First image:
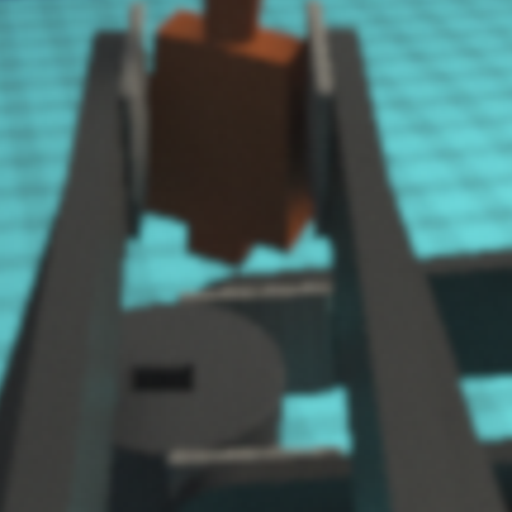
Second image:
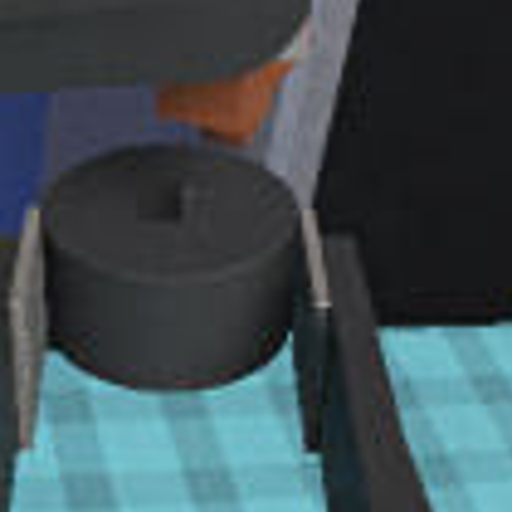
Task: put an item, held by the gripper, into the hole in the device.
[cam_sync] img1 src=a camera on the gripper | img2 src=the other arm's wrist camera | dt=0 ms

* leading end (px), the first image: [220, 254]
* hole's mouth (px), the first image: [161, 379]
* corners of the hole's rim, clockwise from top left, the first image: [129, 364], [194, 364], [194, 393], [127, 393]
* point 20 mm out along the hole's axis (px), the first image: [155, 255]
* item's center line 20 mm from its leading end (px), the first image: [226, 120]
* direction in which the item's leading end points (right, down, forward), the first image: [-0.03, 0.90, 0.42]
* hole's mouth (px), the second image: [157, 201]
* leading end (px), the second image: [234, 128]
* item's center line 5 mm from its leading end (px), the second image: [236, 87]
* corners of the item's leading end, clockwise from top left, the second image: [227, 106], [269, 115], [243, 150], [199, 140]
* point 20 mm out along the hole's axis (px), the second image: [157, 46]
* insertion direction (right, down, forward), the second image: [0.01, 0.85, 0.52]
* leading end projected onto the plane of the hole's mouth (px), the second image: [231, 237]
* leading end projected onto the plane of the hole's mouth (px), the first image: [221, 337]
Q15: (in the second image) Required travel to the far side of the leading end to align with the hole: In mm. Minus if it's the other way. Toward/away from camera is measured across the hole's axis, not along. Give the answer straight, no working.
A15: 8
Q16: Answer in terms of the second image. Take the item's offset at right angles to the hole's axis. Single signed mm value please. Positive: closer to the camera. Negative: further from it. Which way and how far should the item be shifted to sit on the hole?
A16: -8
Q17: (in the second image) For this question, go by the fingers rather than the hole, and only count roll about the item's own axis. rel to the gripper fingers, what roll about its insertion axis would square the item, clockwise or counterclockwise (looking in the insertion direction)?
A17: counterclockwise
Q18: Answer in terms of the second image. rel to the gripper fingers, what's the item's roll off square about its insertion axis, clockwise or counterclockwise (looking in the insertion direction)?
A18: clockwise
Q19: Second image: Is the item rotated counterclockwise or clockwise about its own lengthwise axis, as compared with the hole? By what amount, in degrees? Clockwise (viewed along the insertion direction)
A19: clockwise, 24 degrees
